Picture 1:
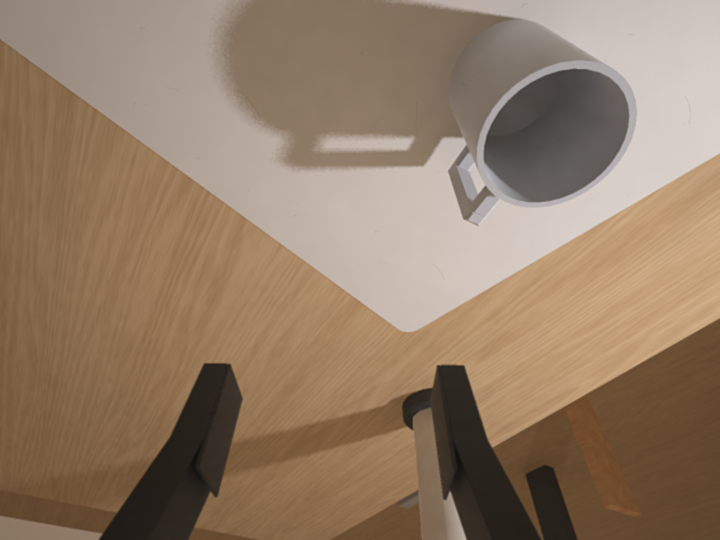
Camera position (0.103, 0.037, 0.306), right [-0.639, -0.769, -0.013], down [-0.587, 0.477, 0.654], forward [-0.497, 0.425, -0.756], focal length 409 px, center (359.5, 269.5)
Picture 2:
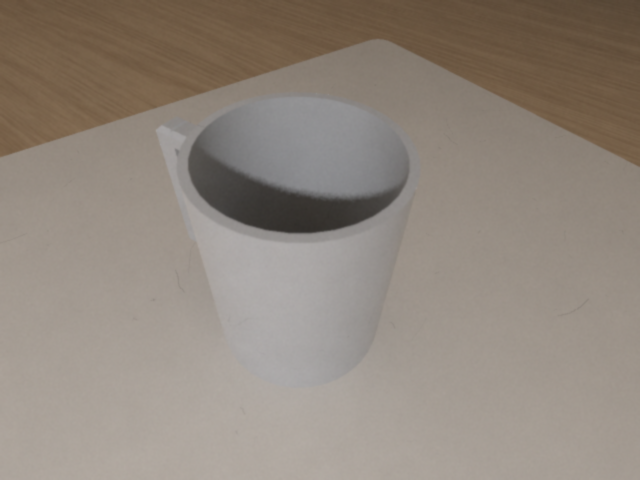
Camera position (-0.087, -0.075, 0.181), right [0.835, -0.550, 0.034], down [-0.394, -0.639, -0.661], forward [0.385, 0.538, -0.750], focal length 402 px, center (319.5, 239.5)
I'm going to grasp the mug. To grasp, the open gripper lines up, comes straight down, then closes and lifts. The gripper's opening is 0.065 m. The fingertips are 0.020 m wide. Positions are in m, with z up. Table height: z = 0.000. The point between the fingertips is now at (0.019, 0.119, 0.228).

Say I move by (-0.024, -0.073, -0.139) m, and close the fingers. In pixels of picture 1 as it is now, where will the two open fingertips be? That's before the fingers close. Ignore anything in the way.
(418, 132) and (539, 132)

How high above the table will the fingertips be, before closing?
0.089 m

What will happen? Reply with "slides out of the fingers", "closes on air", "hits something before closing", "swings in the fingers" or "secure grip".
secure grip

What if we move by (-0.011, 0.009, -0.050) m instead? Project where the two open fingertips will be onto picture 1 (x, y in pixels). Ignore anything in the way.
(270, 304) and (416, 305)

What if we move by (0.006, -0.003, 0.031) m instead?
(197, 468) and (444, 470)

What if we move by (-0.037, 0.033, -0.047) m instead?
(275, 358) and (405, 359)

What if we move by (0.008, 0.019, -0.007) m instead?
(190, 372) and (373, 373)
